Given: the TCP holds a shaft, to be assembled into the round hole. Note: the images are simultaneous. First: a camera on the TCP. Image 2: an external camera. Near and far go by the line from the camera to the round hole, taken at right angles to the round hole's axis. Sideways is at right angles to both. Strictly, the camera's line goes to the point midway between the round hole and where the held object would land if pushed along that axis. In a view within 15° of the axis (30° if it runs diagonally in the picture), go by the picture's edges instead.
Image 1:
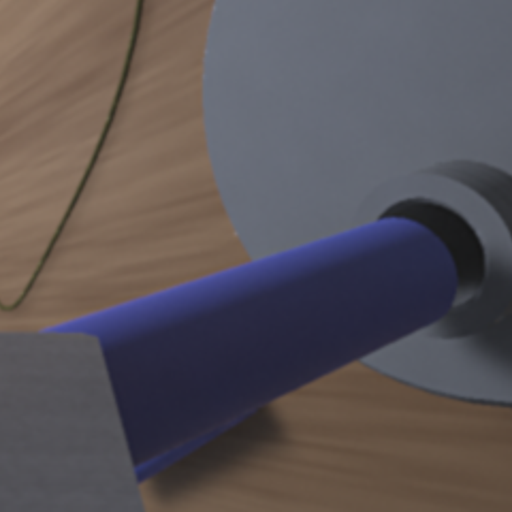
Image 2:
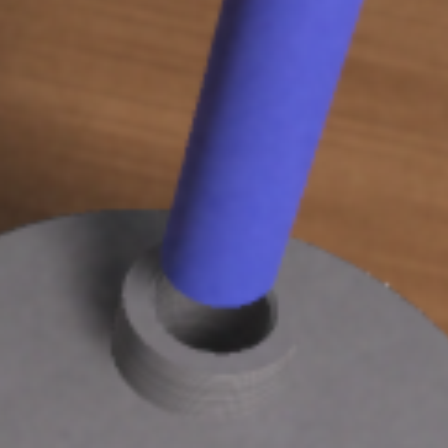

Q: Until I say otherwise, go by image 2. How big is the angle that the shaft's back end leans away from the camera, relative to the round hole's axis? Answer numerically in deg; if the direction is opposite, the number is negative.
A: -1
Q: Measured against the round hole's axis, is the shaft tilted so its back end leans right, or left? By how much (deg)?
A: left, 1 degree
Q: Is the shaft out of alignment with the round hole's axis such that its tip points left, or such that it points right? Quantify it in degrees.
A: right, 1 degree
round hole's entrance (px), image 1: (425, 257)
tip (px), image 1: (399, 273)
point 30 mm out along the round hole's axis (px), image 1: (286, 317)
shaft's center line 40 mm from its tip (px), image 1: (186, 358)
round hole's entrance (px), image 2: (213, 302)
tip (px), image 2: (218, 261)
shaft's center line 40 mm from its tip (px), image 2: (278, 46)
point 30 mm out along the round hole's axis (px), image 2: (260, 149)
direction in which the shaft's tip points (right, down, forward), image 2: [-0.02, 0.55, 0.84]
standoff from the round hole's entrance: 8 mm
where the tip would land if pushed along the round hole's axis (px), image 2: (207, 299)
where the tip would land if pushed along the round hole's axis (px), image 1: (431, 259)
